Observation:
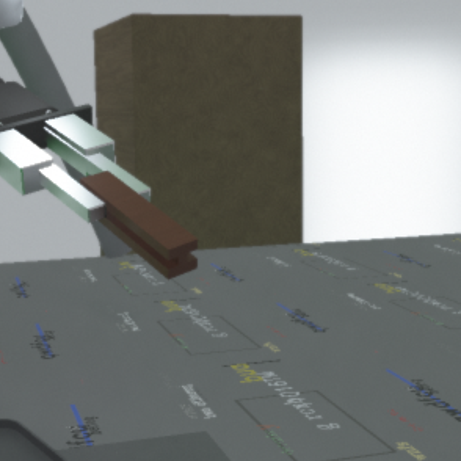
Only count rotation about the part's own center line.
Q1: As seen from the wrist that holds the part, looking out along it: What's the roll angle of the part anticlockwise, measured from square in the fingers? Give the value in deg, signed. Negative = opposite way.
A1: 0.0
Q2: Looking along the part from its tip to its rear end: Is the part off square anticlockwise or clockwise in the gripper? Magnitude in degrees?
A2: 0.0°
